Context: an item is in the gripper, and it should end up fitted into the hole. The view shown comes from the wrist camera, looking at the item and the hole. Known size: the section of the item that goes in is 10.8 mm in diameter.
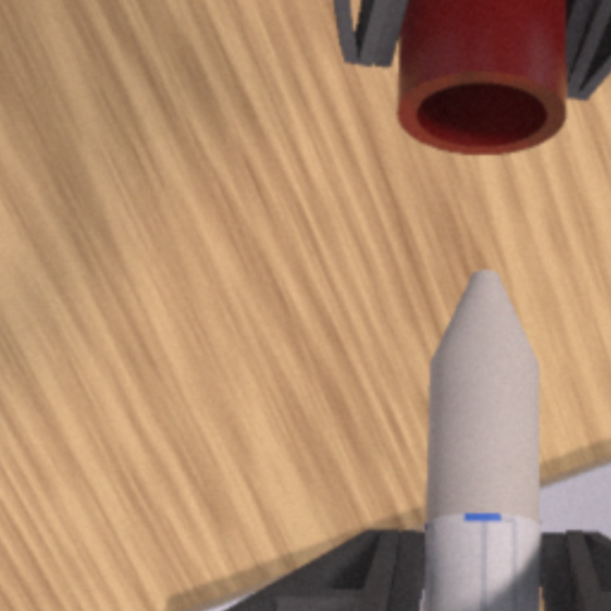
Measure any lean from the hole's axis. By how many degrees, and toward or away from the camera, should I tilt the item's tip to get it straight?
2.6 degrees, toward the camera.
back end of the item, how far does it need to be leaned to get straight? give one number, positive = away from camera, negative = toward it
+2.6°
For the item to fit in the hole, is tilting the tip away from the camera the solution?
No
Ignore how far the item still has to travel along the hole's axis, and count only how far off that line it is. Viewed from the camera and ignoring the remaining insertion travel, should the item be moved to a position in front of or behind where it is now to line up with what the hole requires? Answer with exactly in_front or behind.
behind
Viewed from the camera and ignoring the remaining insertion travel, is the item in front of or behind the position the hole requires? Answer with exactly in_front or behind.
in_front
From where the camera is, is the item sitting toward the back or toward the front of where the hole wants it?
front
